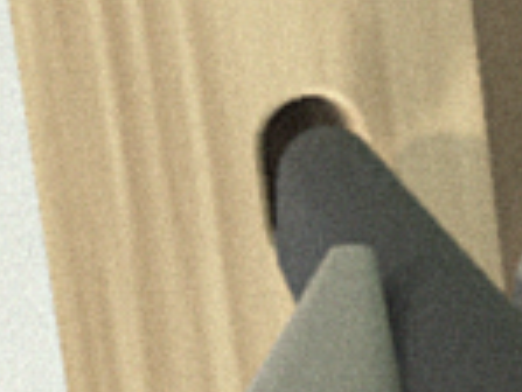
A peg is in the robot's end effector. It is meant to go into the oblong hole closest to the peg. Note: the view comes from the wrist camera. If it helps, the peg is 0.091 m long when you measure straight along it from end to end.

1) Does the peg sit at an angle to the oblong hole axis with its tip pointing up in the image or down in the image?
up

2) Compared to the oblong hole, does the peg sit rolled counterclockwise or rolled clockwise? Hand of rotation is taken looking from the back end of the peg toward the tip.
clockwise

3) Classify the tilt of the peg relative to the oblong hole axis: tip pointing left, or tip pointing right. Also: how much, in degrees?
0 degrees

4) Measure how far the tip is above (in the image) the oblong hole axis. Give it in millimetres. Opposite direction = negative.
-2
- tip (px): [326, 212]
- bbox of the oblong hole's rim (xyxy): [261, 95, 370, 265]
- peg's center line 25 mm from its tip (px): [366, 274]
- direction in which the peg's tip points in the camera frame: [0.01, -0.24, 0.97]

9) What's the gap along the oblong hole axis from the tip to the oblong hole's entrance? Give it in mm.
Hard to tell from nearly end-on: roughly 0 to 20 mm. A side view would help.
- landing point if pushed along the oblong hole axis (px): [316, 205]
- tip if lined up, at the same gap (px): [325, 187]
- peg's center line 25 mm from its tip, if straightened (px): [368, 241]
